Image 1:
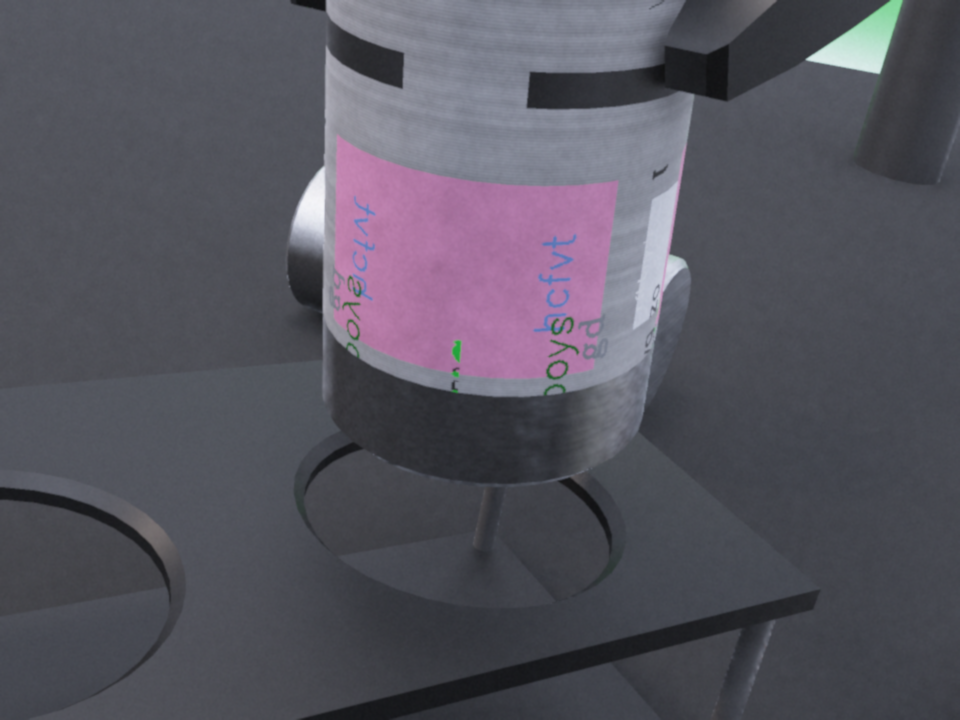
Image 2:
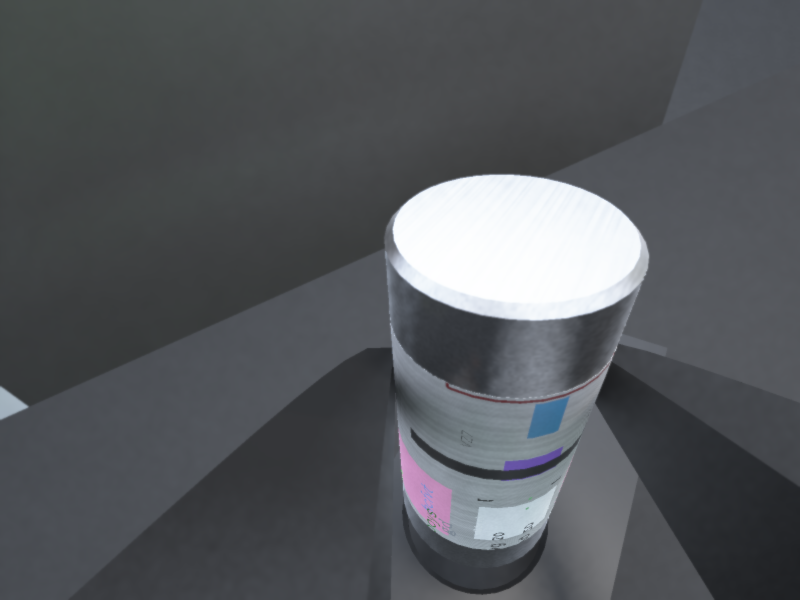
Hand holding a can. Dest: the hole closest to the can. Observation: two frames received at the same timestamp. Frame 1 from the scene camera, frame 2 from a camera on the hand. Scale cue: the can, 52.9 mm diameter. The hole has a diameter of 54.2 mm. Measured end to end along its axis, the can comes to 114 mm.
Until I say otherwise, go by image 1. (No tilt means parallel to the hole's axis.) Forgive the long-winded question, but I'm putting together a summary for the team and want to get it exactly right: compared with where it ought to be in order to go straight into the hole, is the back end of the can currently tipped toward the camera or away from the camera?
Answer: Toward

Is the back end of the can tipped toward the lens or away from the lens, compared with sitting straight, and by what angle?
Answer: Toward the lens, 4°

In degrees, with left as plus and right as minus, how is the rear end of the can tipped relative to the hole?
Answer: +6°

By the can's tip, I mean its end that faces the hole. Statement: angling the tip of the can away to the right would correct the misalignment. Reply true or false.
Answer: false
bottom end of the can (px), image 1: (482, 401)
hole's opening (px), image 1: (461, 501)
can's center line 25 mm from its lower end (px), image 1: (493, 265)
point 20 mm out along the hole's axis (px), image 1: (482, 401)
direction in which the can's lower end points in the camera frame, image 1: [-0.07, 0.87, 0.49]
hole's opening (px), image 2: (473, 509)
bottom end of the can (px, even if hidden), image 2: (474, 491)
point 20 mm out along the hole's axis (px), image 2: (474, 491)
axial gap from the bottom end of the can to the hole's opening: 0.020 m
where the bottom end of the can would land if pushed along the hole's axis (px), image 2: (473, 509)
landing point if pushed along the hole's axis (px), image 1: (461, 501)
